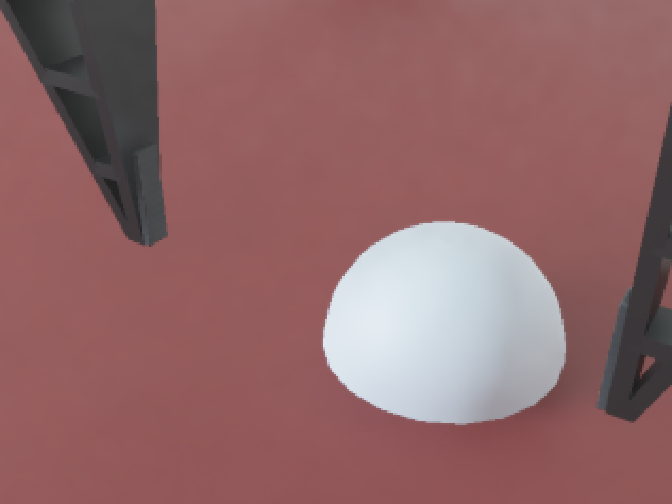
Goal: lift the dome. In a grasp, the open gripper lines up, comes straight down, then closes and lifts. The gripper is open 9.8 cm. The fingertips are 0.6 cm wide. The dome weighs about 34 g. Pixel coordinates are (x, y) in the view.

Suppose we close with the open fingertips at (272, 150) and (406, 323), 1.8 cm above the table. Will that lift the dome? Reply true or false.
false
